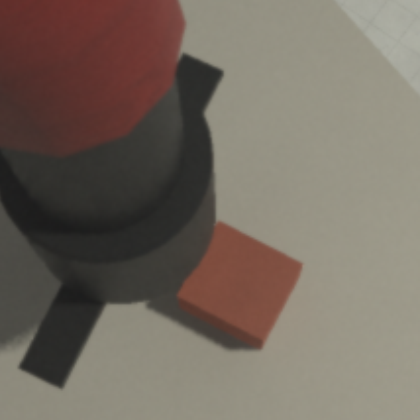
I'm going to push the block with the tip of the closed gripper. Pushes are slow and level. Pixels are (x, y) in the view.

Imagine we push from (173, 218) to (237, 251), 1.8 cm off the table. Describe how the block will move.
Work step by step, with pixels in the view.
In the view, it goes mostly right.
The center of mass is at (240, 286).
The push's line passes above the center of mass.
Pushing right, above the center of mass, turns it clockwise.
Answer: It slides, and turns clockwise by about 20° (seen from above).
